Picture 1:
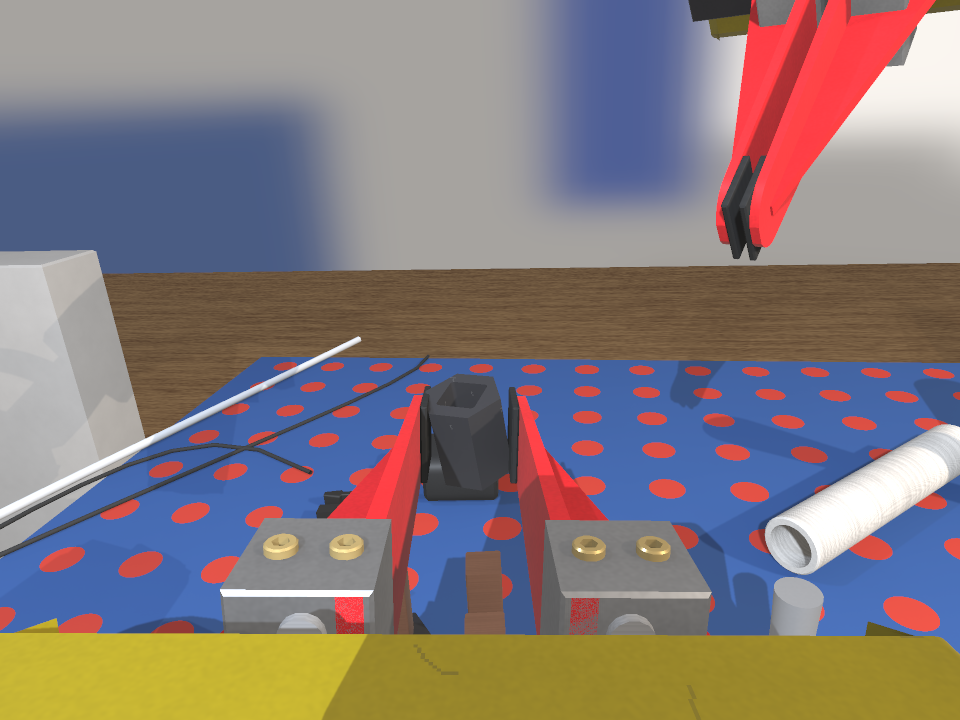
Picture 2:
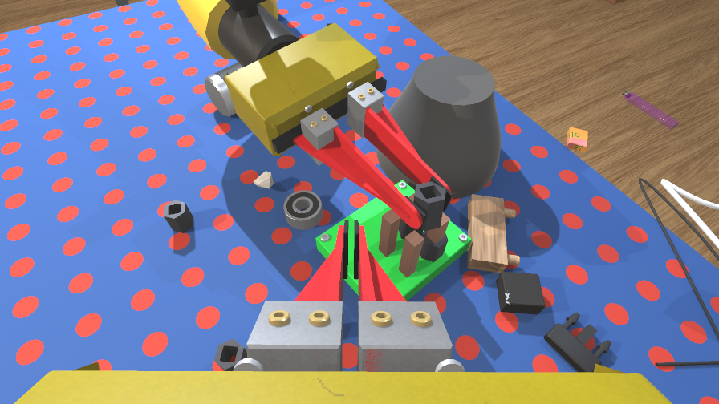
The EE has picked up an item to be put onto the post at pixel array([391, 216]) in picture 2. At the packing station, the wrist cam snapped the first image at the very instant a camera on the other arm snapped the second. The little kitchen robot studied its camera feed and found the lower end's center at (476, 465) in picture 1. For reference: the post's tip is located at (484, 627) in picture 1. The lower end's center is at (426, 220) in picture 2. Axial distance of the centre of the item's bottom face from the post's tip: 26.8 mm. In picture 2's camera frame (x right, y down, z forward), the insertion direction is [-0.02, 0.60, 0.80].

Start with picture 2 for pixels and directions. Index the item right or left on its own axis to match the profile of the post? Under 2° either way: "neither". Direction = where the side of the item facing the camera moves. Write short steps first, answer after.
Across its lower end, its midline runs from (412, 223) to (440, 216)
Matched to the post, that would run from (415, 227) to (436, 213)
So it's rolled about 23° left
Final answer: Right
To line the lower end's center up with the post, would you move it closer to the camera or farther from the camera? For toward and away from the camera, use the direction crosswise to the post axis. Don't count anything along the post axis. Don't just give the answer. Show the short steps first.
Picture 2: lower end at (426, 220), post at (391, 216)
Picture 1: lower end at (476, 465), post at (484, 627)
Let g be the gap along the axis, d the offset away from picture 2's camera, and s the offset to the right in picture 2
s ≈ 22.7 mm
In picture 2 it looks 0.8 mm out along the axis: 0.58 g + 0.81 d - 0.06 s = 0.8
In picture 1 it looks 38.7 mm out along the axis: 0.72 g - 0.4 d + 0.56 s = 38.7
Solving: g = 26.9 mm, d = -16.6 mm
Final answer: Farther
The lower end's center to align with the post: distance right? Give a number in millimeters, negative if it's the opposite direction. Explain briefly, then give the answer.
Lower end at (426, 220), post at (391, 216)
Gap along the axis ≈ 26.8 mm
Pushed straight on, it lands at (420, 242)
Its miss has a component of 33.6 px right
Scale that way ≈ 1.48 px/mm
Offset = 33.6 / 1.48 = 22.7 mm
Final answer: -22.7
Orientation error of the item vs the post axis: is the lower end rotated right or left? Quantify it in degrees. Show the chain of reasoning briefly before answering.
Lower end at (426, 220)
20 mm back along its center line: (429, 195)
If it were straight, that would be at (431, 200)
The difference has a component of 2.7 px left
At about 1.76 px/mm, that's 2.7 / 1.76 = 1.5 mm
Its top leans asin(1.5 / 20) = 4° that way, so its lower end points right
Final answer: 4° right
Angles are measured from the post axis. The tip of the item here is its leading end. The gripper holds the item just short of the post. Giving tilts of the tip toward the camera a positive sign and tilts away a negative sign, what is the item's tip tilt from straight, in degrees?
+11°
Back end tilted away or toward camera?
away
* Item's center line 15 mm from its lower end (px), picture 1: (467, 419)
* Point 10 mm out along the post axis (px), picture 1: (482, 592)
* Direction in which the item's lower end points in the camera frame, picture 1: [0.15, 0.85, 0.51]
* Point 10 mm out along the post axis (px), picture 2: (392, 208)
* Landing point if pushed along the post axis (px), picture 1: (481, 551)
